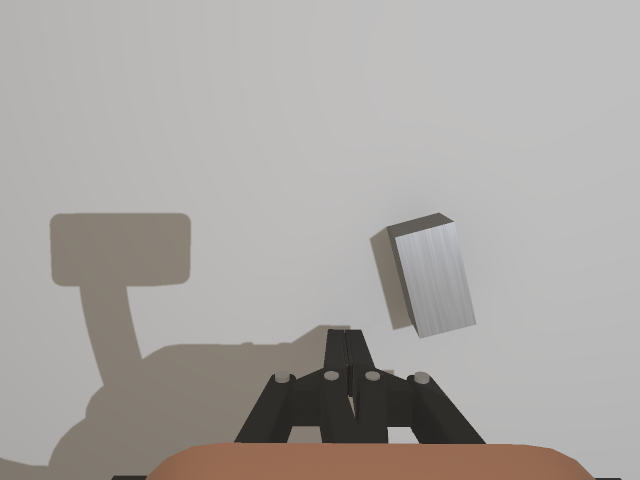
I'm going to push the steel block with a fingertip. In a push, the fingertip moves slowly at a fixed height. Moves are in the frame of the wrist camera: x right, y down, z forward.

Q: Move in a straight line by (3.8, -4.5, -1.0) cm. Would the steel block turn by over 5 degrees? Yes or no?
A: Yes

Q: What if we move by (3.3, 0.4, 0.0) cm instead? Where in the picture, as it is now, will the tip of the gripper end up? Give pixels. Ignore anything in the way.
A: (426, 353)
